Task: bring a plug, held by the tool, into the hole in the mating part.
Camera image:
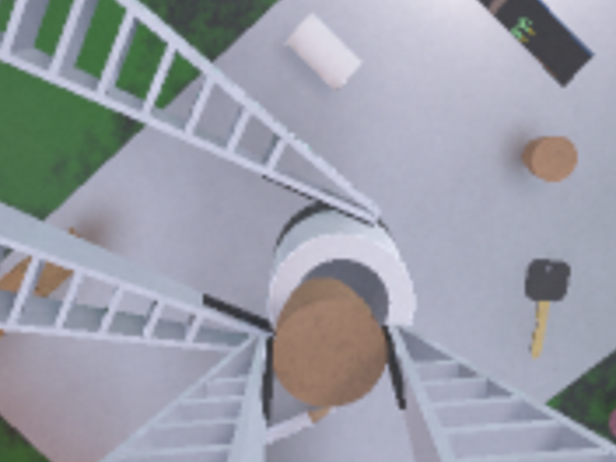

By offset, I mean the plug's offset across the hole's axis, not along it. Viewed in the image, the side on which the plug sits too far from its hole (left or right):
Left
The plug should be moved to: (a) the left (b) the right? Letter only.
b
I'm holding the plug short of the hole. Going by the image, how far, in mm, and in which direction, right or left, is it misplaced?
4.4 mm, left
